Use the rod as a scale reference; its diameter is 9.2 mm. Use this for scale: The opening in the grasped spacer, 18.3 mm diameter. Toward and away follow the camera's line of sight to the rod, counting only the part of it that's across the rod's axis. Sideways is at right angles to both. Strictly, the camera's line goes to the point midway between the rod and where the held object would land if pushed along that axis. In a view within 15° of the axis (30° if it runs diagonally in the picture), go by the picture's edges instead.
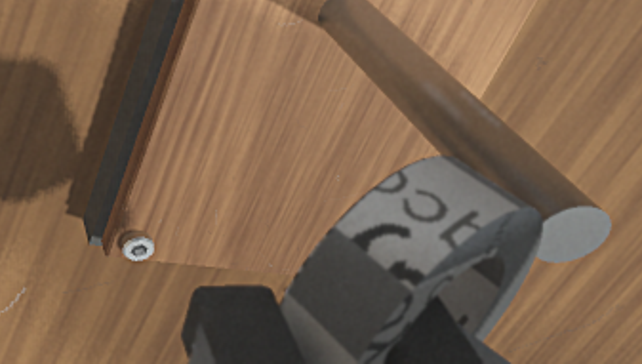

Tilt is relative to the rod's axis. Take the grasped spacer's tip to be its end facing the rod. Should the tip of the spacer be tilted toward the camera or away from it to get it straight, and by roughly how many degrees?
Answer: Away from the camera, 18°
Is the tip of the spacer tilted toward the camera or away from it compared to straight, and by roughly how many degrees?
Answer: Toward the camera, 18°
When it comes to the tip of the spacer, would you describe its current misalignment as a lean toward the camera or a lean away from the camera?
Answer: Toward
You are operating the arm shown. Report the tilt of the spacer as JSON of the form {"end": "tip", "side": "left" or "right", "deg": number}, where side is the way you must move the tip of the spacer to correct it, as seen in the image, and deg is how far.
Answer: {"end": "tip", "side": "right", "deg": 17}
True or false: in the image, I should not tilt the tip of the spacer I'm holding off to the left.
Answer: True
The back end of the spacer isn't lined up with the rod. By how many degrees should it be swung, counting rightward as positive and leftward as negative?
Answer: -17°
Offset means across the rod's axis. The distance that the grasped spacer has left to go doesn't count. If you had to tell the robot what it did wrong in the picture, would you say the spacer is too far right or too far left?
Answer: I'd say it's too far left.
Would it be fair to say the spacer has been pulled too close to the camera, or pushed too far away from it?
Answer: pulled
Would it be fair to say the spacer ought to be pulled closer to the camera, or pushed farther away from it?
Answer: pushed
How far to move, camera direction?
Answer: 23.8 mm away from the camera.
